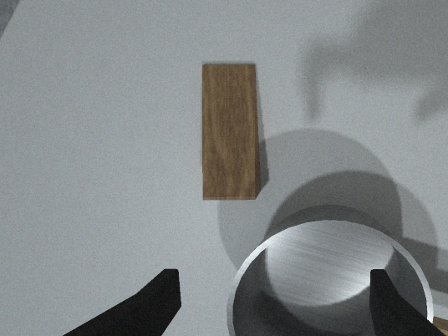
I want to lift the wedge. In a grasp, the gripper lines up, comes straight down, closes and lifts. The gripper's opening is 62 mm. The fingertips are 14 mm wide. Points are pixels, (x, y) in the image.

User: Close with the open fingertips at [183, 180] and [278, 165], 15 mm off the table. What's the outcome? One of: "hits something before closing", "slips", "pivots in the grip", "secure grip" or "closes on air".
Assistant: secure grip
